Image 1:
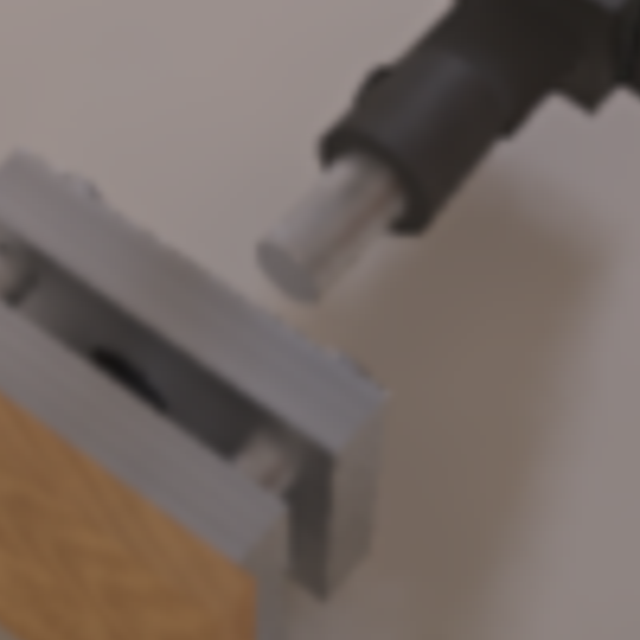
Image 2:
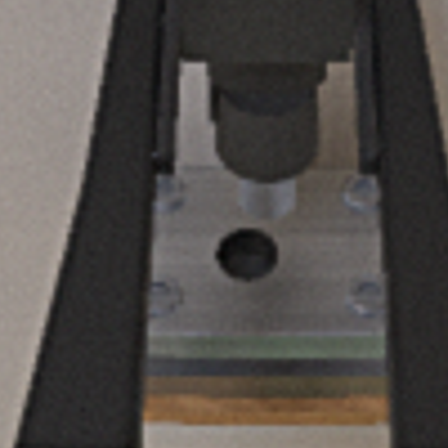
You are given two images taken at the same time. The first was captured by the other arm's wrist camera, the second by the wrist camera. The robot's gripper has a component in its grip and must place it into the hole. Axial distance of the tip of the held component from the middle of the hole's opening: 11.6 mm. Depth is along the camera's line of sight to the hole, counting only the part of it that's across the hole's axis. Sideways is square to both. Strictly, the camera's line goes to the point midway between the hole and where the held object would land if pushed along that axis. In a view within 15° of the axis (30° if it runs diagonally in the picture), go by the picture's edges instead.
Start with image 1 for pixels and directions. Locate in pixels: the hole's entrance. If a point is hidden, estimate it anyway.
[181, 329]
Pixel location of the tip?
[286, 274]
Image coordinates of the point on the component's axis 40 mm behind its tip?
[531, 16]
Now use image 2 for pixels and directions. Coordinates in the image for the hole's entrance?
[247, 254]
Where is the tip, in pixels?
[267, 197]
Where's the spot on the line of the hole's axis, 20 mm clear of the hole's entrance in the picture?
[245, 174]
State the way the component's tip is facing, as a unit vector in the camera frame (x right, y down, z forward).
[0.02, 0.71, 0.70]
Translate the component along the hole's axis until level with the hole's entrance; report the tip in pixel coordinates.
[266, 242]
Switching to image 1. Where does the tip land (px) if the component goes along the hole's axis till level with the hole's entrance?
[205, 358]
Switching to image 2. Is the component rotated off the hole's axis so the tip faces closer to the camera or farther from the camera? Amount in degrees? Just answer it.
0.0°
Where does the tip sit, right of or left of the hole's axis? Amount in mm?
Right, 3 mm
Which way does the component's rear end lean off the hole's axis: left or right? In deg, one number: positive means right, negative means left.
0.0
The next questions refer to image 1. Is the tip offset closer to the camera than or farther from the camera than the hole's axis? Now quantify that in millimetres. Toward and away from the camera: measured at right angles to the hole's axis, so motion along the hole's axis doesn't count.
Farther, 1 mm
